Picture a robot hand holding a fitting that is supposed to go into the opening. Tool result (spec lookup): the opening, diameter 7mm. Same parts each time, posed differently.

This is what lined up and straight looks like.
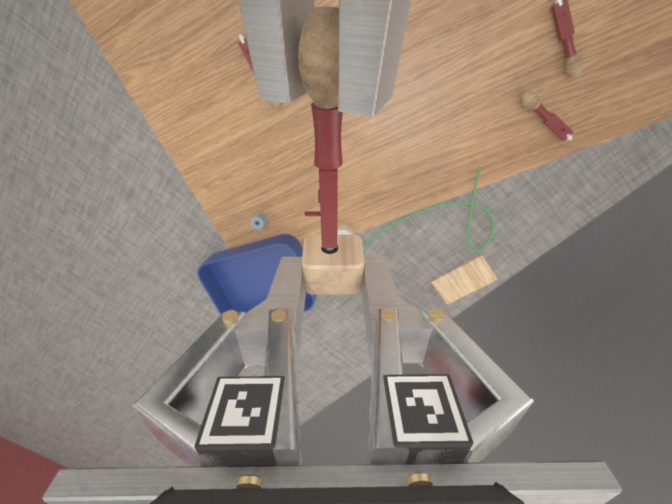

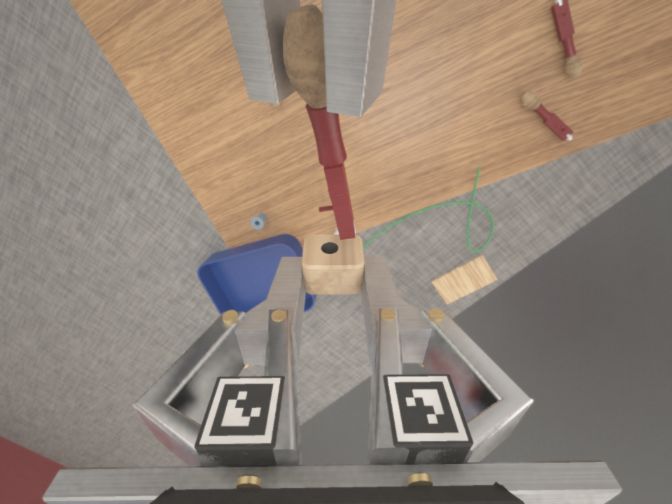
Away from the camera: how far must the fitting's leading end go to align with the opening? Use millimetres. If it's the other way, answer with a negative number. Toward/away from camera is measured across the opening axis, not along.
-4.6
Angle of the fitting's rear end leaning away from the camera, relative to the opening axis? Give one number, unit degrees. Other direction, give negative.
-5
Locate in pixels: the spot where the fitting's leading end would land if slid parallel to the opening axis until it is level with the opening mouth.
(348, 240)
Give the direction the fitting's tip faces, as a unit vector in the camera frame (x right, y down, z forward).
[0.17, 0.66, 0.73]
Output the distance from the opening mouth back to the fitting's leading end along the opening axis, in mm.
1.5

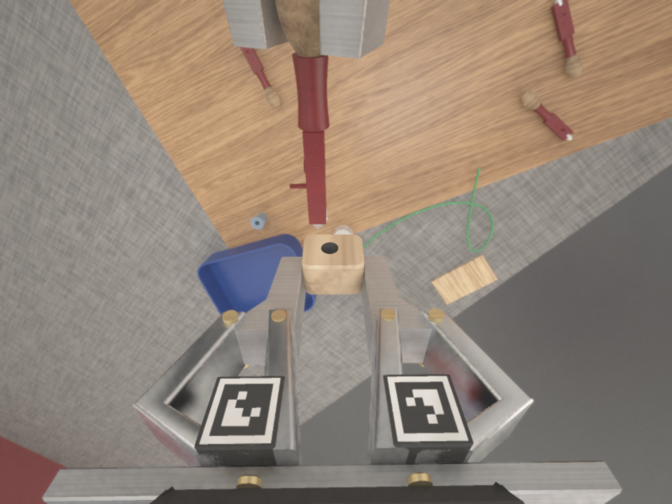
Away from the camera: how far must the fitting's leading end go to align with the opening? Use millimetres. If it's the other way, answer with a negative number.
1.1
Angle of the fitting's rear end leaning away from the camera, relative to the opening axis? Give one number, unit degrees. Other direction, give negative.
0
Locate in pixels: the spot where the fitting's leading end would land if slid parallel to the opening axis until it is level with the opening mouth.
(319, 250)
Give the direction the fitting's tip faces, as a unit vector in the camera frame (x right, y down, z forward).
[0.00, 0.73, 0.69]
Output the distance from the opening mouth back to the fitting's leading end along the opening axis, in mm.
12.3

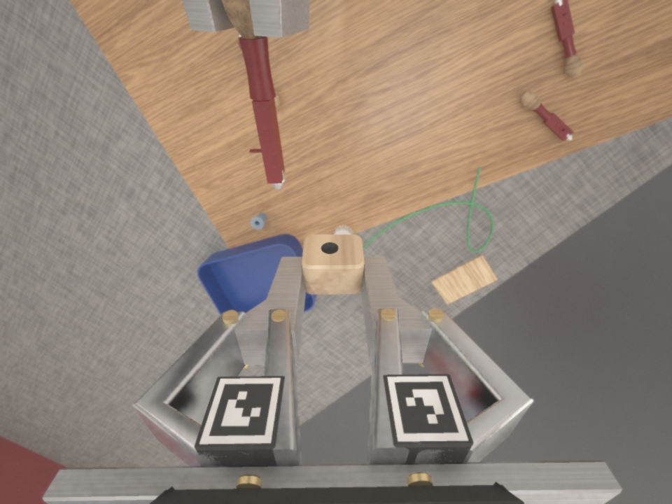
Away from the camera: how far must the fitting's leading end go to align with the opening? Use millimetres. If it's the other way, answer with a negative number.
-28.8
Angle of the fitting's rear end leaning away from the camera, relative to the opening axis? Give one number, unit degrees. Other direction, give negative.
1
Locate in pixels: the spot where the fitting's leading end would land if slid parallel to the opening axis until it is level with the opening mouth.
(281, 209)
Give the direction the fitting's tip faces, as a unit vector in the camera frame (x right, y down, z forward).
[0.02, 0.73, 0.68]
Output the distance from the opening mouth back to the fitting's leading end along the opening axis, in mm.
11.7
